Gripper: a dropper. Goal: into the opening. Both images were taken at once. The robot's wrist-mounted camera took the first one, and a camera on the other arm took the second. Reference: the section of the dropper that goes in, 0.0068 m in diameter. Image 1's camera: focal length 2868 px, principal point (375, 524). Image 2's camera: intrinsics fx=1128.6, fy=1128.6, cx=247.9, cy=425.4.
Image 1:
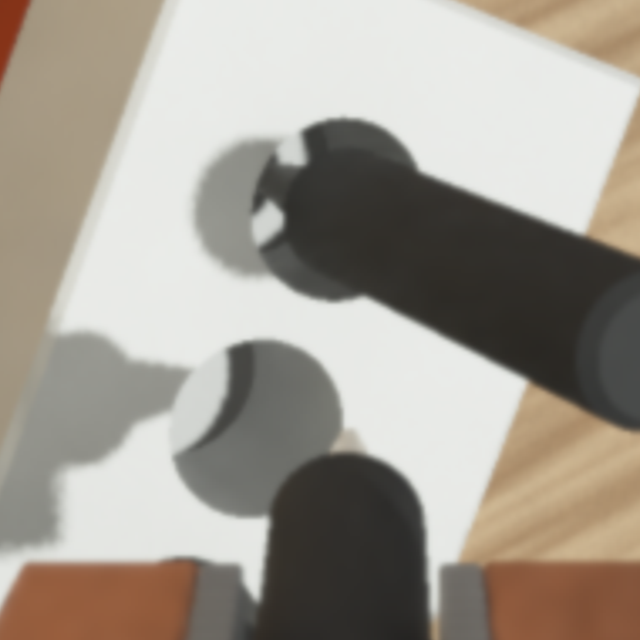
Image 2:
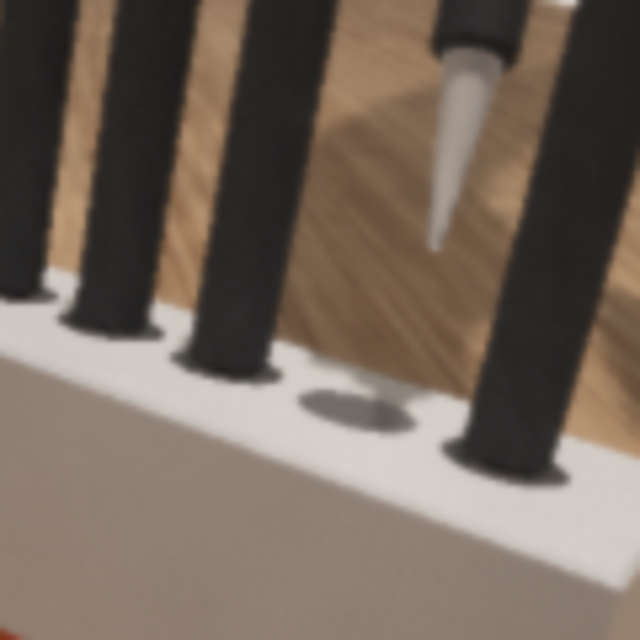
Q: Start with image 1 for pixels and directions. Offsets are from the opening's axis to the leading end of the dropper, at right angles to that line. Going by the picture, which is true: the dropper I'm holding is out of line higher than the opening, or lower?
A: higher
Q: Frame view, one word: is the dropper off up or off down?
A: up
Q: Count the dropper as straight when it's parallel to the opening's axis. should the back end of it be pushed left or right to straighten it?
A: right
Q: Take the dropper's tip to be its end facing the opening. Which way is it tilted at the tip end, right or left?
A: right
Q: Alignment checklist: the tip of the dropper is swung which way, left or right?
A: right
